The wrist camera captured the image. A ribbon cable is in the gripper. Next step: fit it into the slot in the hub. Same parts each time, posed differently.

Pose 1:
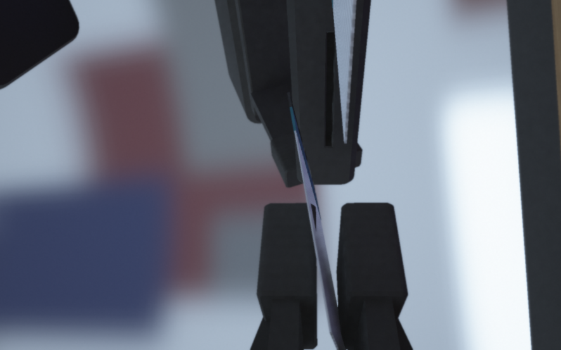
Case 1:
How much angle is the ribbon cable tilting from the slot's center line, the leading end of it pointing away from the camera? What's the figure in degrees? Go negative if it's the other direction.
-3
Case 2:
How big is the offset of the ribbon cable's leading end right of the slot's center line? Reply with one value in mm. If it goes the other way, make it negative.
-6.1
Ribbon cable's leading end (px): (302, 144)
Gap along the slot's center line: 10.2 mm

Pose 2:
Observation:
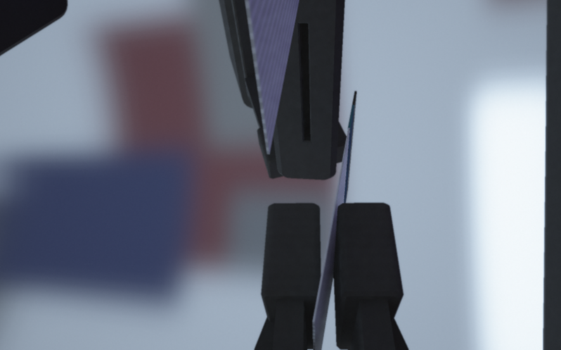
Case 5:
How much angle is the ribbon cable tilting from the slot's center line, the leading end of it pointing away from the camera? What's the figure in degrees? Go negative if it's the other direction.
1
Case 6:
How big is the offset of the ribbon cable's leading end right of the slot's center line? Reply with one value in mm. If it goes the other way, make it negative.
10.3
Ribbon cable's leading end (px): (350, 146)
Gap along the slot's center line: 7.3 mm

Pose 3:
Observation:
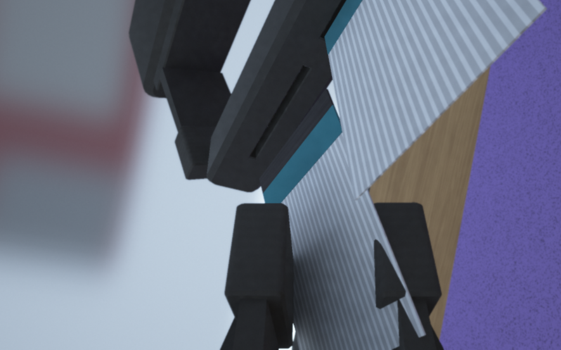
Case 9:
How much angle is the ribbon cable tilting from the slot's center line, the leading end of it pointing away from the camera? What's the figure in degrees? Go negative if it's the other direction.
-7
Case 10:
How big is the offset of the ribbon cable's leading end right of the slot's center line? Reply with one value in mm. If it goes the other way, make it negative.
2.5
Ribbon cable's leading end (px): (289, 139)
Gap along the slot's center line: 11.7 mm

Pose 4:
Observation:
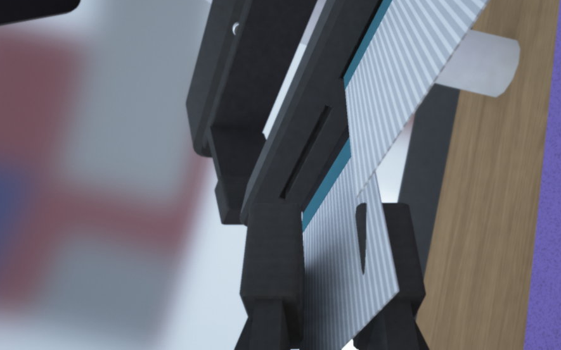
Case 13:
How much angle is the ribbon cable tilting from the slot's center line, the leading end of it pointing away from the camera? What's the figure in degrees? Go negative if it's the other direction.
-1
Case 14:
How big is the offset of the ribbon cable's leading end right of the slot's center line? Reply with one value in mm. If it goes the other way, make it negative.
6.1
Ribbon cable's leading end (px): (329, 158)
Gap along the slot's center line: 9.3 mm

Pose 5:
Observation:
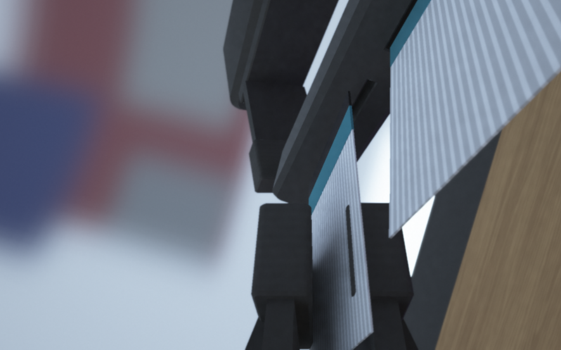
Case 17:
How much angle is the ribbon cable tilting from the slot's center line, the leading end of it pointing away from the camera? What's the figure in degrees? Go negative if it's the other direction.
-2
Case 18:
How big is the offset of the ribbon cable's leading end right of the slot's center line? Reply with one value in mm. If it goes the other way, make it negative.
-2.7
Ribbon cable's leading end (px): (326, 143)
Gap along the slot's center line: 3.6 mm

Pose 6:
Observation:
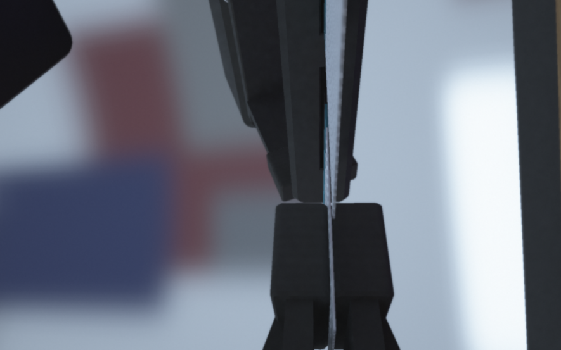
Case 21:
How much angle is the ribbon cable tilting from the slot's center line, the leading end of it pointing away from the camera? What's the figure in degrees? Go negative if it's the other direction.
0
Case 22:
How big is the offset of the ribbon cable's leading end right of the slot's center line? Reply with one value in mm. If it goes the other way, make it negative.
0.0
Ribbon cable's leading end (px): (324, 143)
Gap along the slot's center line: 5.6 mm

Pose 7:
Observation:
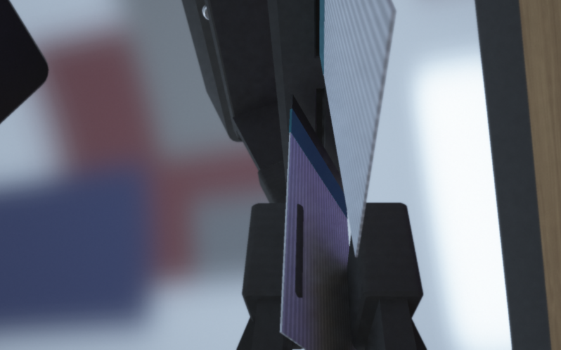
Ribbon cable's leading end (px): (321, 144)
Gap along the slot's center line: 1.8 mm

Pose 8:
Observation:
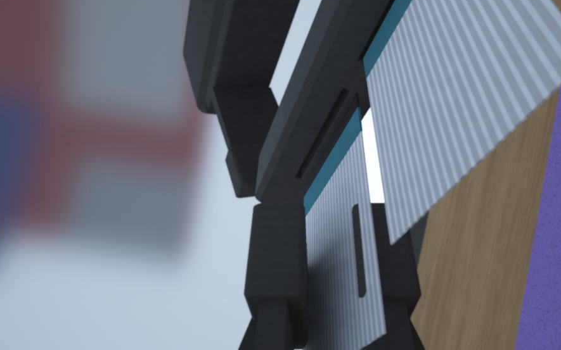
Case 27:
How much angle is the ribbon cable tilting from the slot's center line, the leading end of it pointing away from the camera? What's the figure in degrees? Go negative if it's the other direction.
0
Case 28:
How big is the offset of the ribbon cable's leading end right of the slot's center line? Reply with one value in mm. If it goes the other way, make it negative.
1.7
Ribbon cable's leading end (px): (327, 143)
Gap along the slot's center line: 5.5 mm
